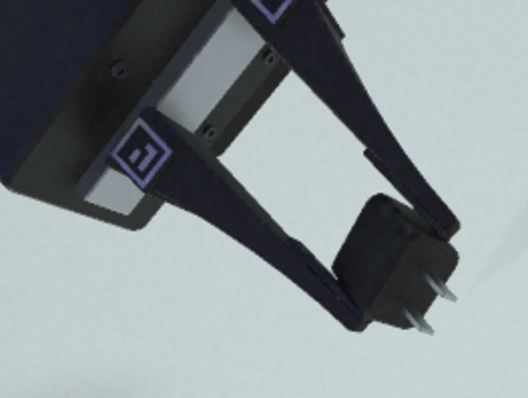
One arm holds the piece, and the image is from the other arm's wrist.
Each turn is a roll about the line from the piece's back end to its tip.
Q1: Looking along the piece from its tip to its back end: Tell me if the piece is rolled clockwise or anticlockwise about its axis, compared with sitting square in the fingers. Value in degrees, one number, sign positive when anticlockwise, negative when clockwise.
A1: +14.9
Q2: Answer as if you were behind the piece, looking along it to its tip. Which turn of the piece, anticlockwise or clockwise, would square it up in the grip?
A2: anticlockwise
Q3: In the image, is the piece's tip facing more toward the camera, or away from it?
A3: toward
